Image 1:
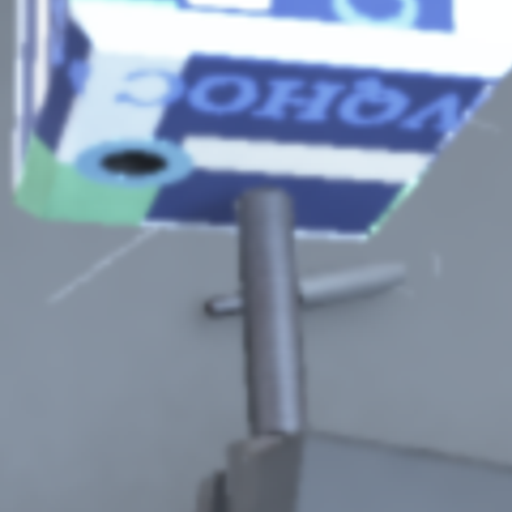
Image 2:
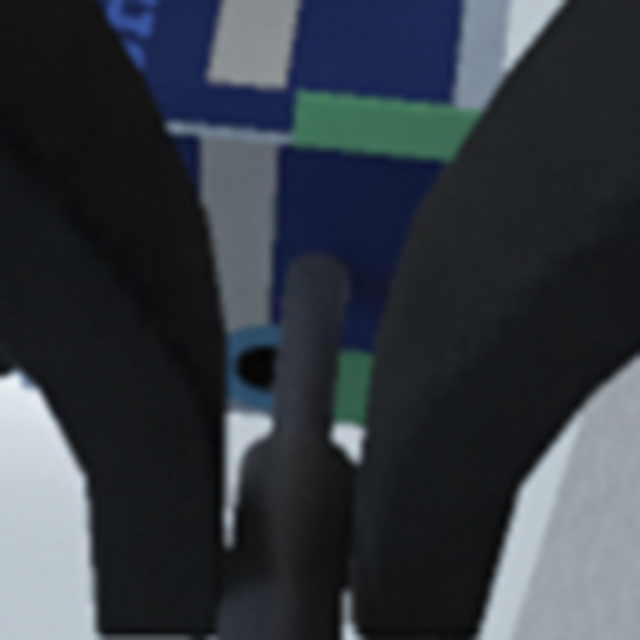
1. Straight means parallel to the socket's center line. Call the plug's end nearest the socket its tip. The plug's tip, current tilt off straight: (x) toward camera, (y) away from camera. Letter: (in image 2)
y
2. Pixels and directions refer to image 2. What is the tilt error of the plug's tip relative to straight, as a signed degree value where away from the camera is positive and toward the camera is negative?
+3°
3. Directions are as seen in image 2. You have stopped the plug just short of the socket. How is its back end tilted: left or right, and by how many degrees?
Right, 2°
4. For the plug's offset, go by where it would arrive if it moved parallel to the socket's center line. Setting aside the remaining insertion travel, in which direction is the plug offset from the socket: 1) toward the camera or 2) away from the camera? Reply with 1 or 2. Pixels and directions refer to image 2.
1
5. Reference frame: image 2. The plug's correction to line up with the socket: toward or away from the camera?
Away
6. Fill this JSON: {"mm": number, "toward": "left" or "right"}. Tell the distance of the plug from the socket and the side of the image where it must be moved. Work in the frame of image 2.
{"mm": 2.4, "toward": "left"}
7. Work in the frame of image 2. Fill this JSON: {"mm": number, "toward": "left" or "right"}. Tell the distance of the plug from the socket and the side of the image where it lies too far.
{"mm": 2.4, "toward": "right"}
